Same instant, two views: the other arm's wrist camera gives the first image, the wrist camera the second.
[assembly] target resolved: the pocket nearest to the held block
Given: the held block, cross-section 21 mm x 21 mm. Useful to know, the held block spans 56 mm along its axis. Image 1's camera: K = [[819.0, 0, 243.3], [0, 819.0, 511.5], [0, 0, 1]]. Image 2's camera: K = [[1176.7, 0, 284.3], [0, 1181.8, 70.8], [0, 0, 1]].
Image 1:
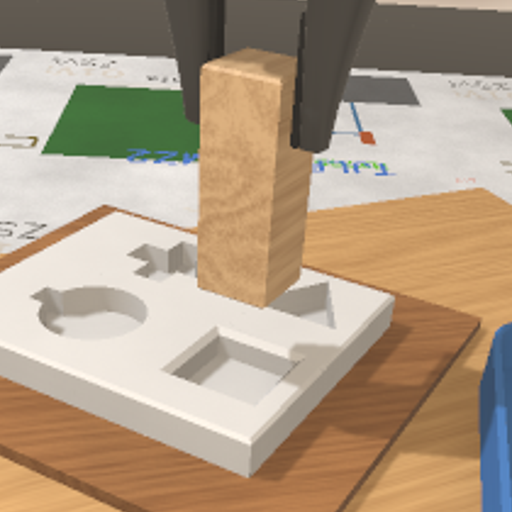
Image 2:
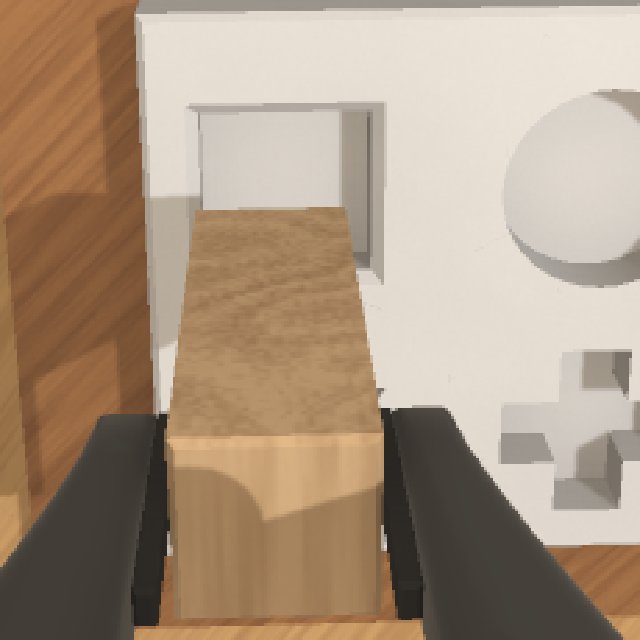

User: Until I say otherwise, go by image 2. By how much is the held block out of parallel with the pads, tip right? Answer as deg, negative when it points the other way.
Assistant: 0.0

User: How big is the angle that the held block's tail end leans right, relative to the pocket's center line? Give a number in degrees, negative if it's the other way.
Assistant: 0.0

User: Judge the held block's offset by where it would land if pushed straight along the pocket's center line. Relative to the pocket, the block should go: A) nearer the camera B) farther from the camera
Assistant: A
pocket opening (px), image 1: (235, 362)
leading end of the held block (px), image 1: (249, 285)
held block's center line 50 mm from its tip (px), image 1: (261, 89)
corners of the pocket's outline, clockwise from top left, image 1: (169, 369), (219, 329), (298, 356), (252, 400)
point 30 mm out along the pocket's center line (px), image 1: (239, 268)
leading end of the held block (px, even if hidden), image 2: (271, 274)
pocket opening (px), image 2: (286, 197)
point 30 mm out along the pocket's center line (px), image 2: (290, 281)
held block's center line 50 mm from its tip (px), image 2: (275, 496)
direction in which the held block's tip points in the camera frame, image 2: [-0.02, -0.29, 0.96]
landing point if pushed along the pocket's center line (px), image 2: (270, 203)
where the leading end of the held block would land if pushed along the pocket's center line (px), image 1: (244, 364)
